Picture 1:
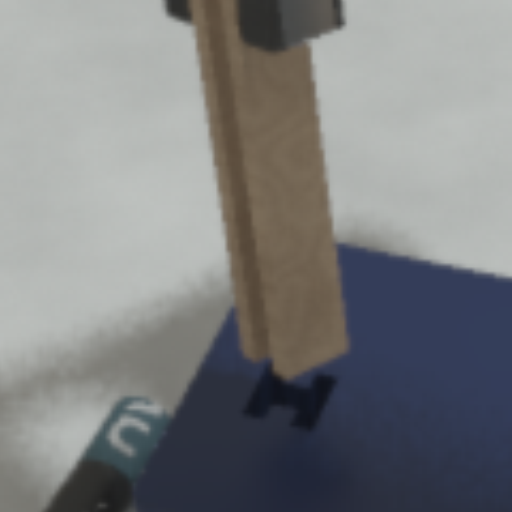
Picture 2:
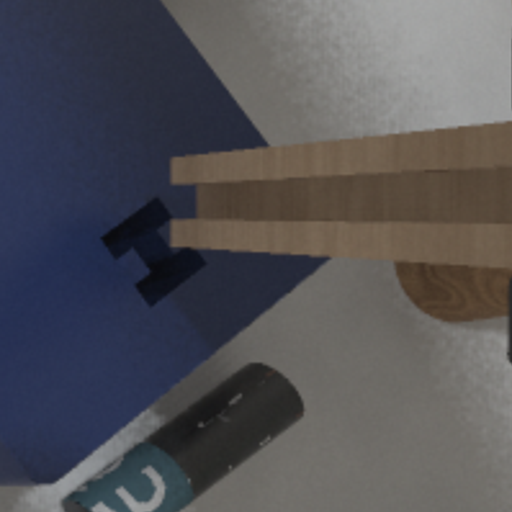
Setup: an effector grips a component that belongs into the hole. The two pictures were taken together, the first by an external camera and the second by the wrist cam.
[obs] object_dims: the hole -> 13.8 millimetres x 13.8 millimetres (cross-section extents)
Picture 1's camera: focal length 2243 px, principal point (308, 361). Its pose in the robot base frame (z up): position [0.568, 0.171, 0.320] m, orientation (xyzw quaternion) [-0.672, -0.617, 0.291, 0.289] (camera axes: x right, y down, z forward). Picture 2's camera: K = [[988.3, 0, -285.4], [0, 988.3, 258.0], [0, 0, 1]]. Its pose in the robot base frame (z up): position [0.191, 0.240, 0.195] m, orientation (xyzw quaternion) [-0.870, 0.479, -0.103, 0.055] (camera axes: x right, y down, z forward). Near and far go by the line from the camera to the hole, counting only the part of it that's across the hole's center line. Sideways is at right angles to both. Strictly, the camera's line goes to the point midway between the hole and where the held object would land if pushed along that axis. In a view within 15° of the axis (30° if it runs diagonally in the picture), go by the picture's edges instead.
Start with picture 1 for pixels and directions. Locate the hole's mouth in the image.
(290, 396)
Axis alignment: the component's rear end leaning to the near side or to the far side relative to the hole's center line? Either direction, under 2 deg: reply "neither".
Far side
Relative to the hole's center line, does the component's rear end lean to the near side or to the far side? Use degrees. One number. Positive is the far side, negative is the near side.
17.7
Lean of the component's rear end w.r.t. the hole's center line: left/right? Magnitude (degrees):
Left, 2.4 deg
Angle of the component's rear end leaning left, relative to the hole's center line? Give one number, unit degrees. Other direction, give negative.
2.4
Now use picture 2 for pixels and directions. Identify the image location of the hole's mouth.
(153, 251)
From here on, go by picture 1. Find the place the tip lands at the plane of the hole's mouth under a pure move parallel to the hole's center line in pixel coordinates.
(300, 410)
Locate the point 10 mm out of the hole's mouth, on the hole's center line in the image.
(286, 357)
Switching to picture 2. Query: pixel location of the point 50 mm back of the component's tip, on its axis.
(491, 195)
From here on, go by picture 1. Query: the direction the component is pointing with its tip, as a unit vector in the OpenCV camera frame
[0.12, 0.88, 0.47]
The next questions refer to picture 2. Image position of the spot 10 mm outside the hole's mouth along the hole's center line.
(193, 235)
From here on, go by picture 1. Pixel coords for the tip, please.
(295, 353)
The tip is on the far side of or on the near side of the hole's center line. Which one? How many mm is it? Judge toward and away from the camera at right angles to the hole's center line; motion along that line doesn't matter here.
Near side, 3.9 mm
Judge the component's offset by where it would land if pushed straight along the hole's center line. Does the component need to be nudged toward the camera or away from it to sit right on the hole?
Away from it
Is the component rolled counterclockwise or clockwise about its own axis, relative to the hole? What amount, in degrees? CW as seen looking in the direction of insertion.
Clockwise, 31.4 deg
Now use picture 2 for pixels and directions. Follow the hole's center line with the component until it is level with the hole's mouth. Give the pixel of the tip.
(154, 226)
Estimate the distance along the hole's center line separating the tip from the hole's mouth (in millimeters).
14.8 mm
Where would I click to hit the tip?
(214, 201)
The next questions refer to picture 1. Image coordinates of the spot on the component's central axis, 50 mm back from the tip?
(258, 86)
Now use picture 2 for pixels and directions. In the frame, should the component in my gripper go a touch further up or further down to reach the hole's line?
down
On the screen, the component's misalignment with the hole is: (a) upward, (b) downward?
(a) upward
